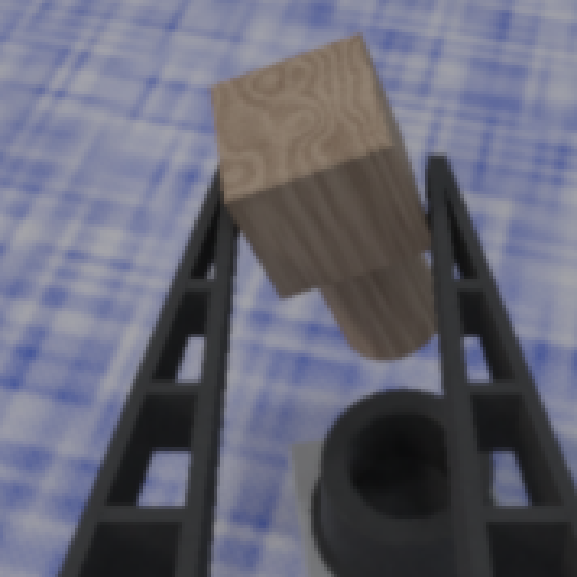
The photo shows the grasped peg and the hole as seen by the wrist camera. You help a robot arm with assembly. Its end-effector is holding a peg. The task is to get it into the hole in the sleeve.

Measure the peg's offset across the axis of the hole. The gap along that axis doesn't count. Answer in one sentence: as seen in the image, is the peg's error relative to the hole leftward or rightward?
Its error is leftward.

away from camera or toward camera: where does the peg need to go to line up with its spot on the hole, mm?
toward camera, 4.6 mm

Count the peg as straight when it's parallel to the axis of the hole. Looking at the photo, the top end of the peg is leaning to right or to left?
left

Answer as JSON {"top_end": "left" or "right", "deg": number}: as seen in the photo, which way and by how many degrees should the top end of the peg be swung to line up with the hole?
{"top_end": "right", "deg": 17}

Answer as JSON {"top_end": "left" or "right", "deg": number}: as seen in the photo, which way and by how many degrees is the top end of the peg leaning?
{"top_end": "left", "deg": 17}

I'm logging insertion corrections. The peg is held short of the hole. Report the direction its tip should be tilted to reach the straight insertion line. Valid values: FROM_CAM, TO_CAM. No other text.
TO_CAM

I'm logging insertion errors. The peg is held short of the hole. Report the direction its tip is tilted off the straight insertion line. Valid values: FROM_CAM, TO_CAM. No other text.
FROM_CAM

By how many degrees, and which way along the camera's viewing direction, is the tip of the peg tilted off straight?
3° away from the camera
